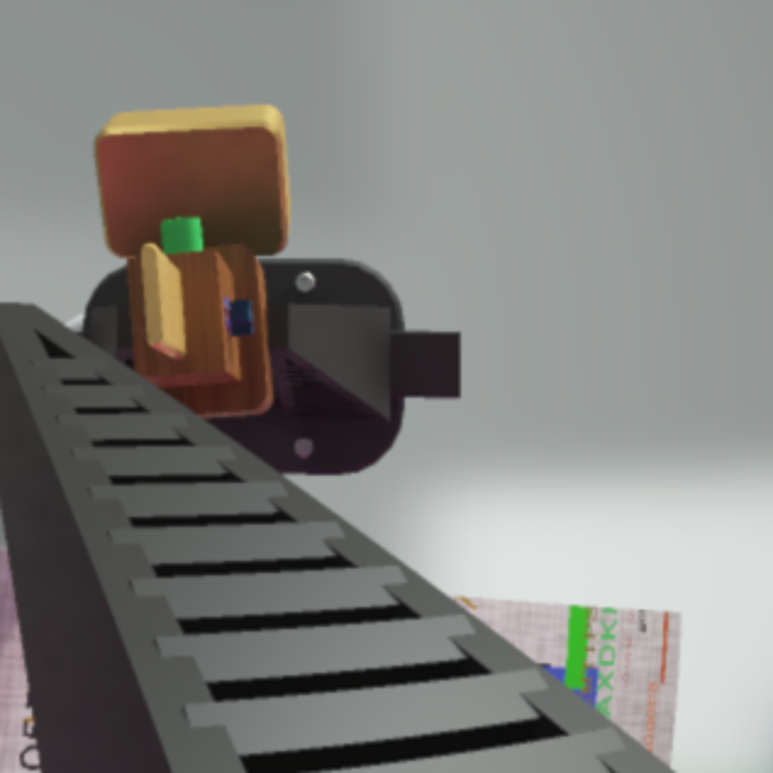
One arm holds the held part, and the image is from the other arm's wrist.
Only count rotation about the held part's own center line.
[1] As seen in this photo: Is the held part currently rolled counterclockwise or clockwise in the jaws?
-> counterclockwise
